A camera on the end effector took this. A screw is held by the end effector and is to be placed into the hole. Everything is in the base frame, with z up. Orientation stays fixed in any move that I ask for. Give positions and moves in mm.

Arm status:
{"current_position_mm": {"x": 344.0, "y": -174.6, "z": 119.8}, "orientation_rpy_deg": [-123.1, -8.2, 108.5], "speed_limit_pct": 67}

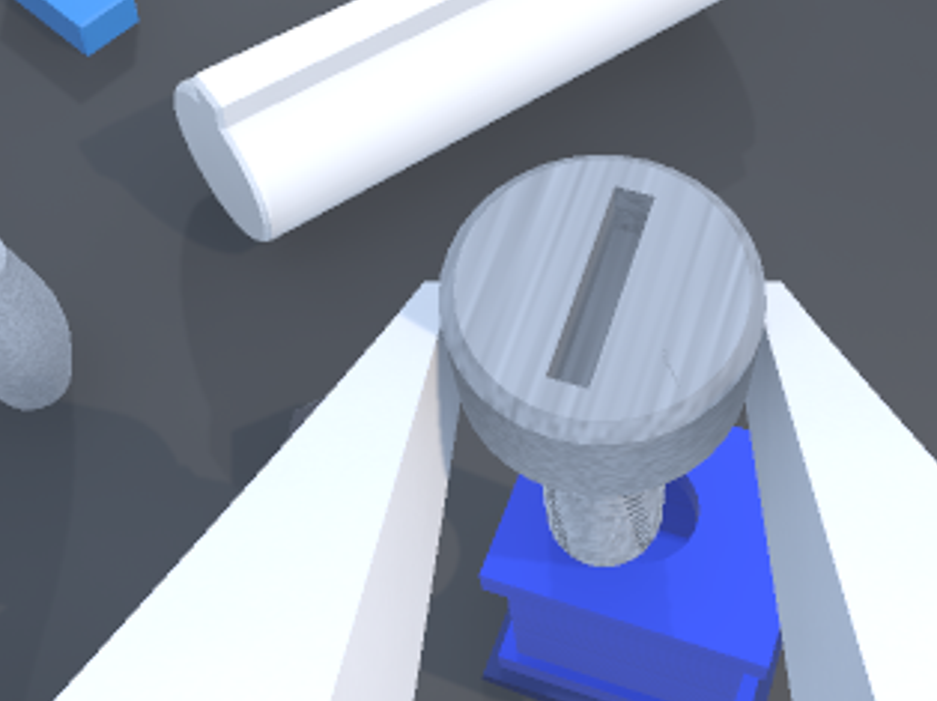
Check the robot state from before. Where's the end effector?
{"x": 344.0, "y": -174.6, "z": 119.8}

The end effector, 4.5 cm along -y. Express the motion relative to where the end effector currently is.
{"x": 0.0, "y": -45.0, "z": 0.0}
